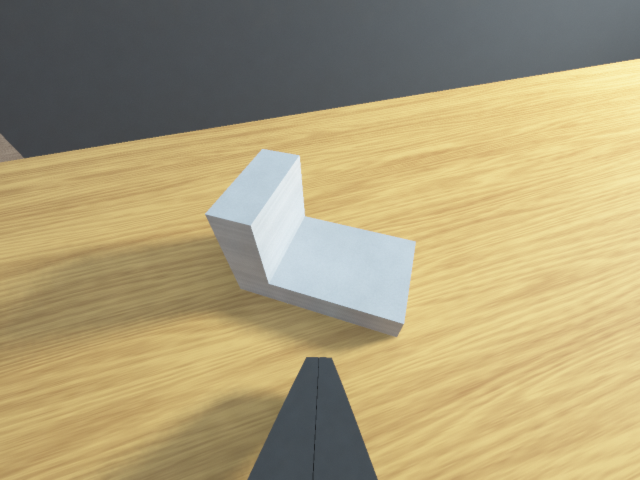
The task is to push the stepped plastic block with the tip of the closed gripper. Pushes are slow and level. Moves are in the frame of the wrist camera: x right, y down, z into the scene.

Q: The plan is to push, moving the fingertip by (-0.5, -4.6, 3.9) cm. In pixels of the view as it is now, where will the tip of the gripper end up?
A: (310, 249)

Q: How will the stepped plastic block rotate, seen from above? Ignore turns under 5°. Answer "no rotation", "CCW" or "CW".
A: CCW

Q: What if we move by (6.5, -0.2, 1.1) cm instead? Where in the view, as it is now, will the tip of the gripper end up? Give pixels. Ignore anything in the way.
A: (472, 354)

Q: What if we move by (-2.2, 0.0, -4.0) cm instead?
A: (222, 457)
